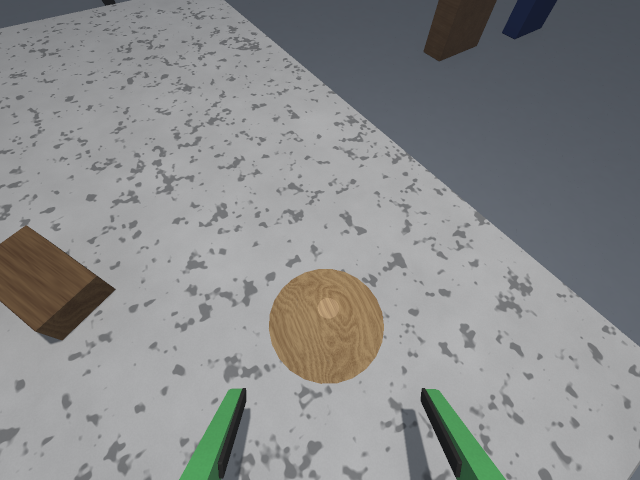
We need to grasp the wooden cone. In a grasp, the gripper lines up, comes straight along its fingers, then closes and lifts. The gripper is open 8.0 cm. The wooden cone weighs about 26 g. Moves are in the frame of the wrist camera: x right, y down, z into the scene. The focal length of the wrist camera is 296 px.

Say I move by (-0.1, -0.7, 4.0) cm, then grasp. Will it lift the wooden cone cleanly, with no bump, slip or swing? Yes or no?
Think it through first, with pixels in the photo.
Open fingertips: (261, 346) and (395, 346)
Their height above the table: 1.1 cm
Way in: clear.
The fingers overlap it by 0.4 cm from their tips.
They meet a corner or a slope.
That's too steep for friction to hold.
Answer: No

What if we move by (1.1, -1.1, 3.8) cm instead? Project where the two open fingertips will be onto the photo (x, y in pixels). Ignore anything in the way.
(281, 341) and (417, 342)

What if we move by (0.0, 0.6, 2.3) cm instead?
(257, 382) and (406, 382)
